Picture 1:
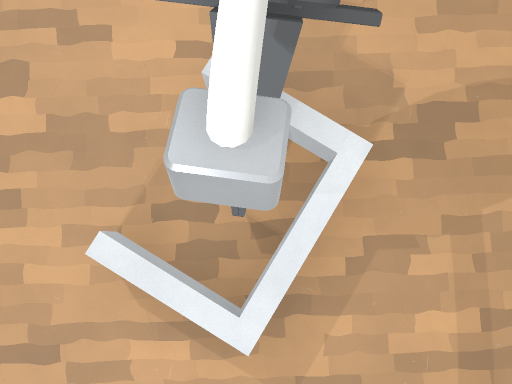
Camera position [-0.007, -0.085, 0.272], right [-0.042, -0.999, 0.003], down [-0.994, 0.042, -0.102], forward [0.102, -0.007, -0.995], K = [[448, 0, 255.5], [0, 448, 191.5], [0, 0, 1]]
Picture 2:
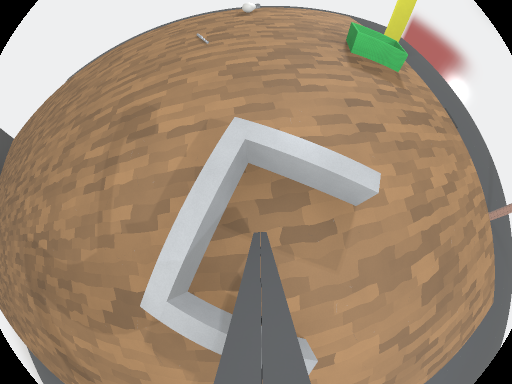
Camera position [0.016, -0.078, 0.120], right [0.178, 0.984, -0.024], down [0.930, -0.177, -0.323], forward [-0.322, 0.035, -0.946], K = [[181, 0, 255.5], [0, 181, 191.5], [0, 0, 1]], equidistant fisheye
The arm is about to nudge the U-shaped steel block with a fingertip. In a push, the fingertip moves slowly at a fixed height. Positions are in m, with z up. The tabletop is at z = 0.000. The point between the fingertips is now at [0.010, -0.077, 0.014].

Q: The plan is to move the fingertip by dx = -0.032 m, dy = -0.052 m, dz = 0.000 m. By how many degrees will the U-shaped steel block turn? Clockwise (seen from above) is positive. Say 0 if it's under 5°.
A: 0
